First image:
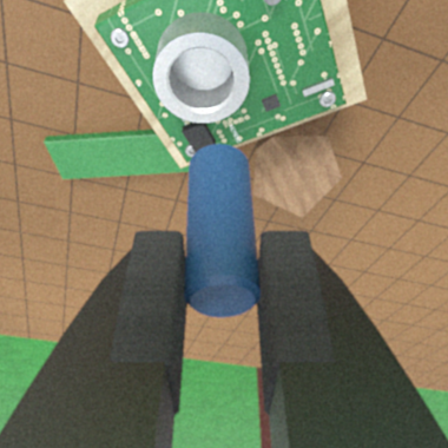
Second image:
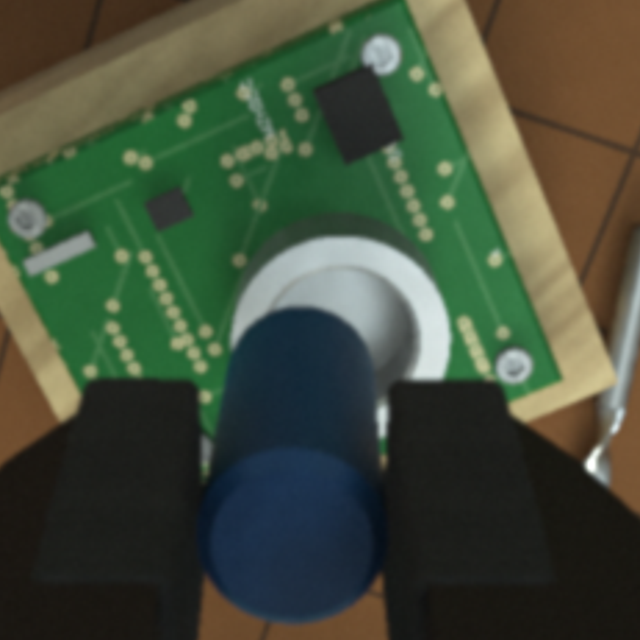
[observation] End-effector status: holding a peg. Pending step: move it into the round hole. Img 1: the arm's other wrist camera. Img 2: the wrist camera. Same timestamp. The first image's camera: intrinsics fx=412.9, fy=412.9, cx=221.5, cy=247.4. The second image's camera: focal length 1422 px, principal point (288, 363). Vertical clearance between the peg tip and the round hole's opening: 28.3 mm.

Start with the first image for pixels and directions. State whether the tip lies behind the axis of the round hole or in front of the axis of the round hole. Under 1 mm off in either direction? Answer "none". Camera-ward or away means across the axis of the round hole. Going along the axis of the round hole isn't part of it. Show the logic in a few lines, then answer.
The first image: tip at (218, 165), round hole at (201, 82)
The second image: tip at (301, 372), round hole at (340, 343)
Let g be the gap along the axis, d the offset away from the first image's camera, and s the offset to the right in the first image
s ≈ 5.3 mm
In the first image it looks 19.5 mm out along the axis: 0.5 g + 0.86 d - 0.04 s = 19.5
In the second image it looks 2.7 mm out along the axis: 0.33 g - 0.94 d - 0.13 s = 2.7
Solving: g = 28.4 mm, d = 6.4 mm
Final answer: behind
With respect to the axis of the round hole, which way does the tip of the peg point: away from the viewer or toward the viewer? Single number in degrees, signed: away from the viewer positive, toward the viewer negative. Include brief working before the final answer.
If it were straight, the peg would be seen about 41° from end-on
It's seen about 41° from end-on
Its tail end leans 41 - 41 = 0°
Final answer: 0
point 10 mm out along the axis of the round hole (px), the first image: (200, 101)
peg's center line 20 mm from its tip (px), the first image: (220, 223)
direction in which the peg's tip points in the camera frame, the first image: [-0.02, -0.79, 0.61]
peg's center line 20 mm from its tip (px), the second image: (297, 445)
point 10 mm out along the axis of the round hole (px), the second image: (342, 371)
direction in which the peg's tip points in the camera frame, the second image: [0.03, -0.33, 0.94]
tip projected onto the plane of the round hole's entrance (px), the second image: (301, 293)
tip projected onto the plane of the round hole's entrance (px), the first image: (219, 102)
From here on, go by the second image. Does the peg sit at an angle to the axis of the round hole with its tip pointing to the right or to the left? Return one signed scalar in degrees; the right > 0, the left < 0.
1
